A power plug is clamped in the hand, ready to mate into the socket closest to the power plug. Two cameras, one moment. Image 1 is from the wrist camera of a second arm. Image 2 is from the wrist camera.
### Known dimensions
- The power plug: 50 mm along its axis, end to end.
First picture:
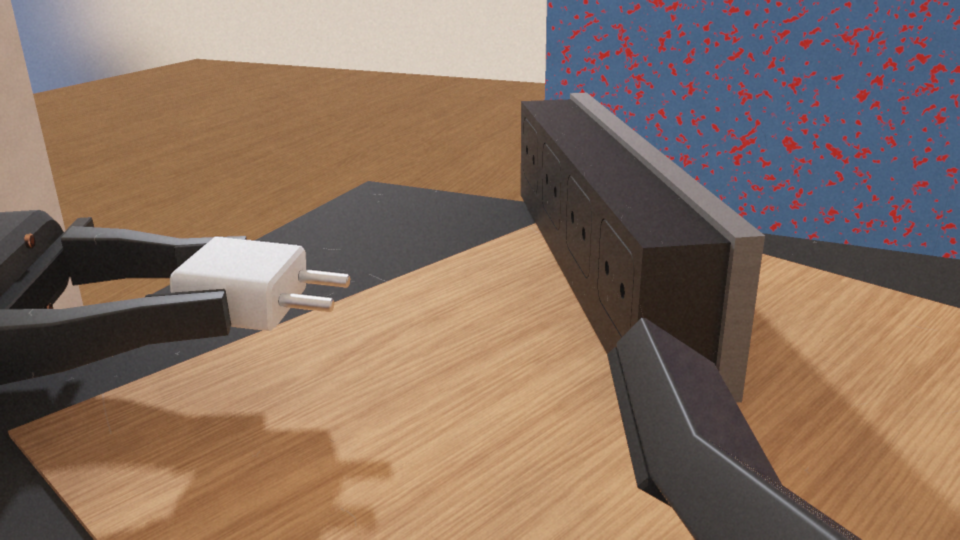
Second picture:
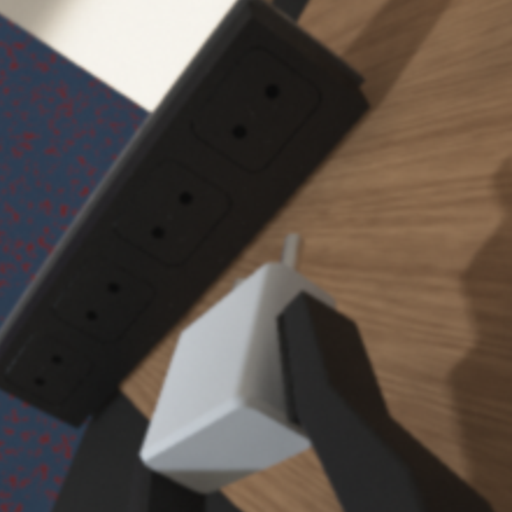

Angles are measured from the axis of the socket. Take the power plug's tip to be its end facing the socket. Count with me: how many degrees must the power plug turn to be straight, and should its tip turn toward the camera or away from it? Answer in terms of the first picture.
11 degrees, away from the camera.
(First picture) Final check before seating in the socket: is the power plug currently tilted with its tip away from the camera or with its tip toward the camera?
It is tilted with its tip 11° toward the camera.
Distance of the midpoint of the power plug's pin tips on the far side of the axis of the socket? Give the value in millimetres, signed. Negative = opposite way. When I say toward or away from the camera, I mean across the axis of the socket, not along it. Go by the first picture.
-0.1
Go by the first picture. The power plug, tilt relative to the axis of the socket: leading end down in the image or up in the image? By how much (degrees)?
10 degrees down
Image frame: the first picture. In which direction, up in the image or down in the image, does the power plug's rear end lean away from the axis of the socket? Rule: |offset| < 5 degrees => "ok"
up
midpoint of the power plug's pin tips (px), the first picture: (341, 293)
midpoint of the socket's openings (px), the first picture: (614, 279)
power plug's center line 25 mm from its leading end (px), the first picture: (267, 284)
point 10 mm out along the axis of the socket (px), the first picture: (585, 280)
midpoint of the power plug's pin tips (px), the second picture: (268, 262)
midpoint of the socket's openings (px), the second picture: (255, 112)
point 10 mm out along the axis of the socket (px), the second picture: (257, 122)
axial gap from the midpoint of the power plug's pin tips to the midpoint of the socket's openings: 92.0 mm
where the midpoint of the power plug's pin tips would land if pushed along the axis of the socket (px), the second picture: (252, 111)
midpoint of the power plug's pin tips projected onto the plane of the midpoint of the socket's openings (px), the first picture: (614, 275)
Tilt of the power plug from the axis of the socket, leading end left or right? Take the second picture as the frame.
right
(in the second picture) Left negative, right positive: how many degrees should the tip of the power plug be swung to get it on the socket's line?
-13°
